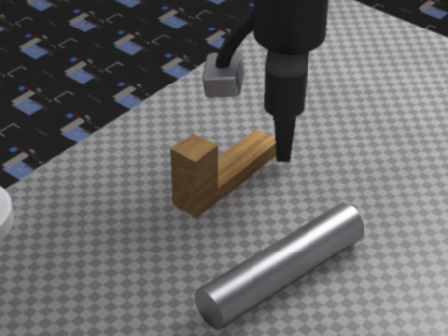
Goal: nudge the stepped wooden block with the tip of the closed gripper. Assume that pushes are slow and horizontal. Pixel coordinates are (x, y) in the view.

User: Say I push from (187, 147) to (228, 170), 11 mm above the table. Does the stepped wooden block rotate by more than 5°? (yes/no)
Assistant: yes
